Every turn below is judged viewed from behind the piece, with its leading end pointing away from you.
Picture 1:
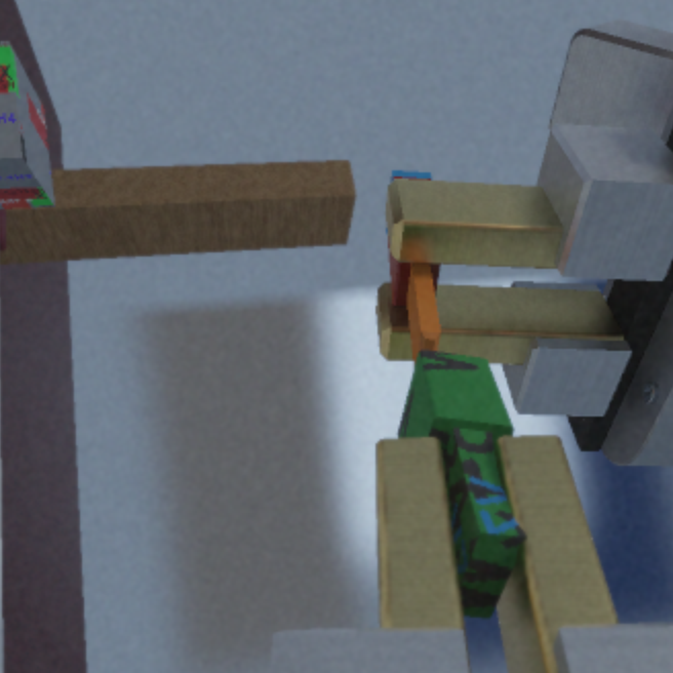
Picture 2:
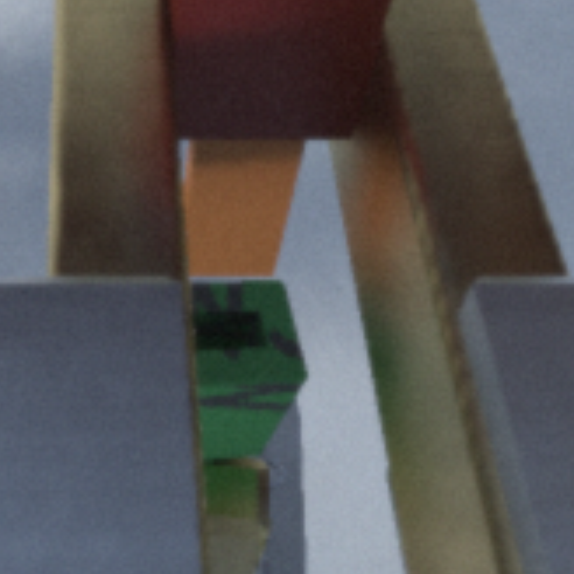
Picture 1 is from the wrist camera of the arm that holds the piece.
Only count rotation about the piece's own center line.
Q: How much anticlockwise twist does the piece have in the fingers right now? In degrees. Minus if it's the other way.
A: -11
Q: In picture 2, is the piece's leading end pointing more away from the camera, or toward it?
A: toward
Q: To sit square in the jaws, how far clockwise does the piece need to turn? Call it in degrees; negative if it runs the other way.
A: -11
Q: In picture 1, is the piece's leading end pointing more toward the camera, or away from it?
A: away
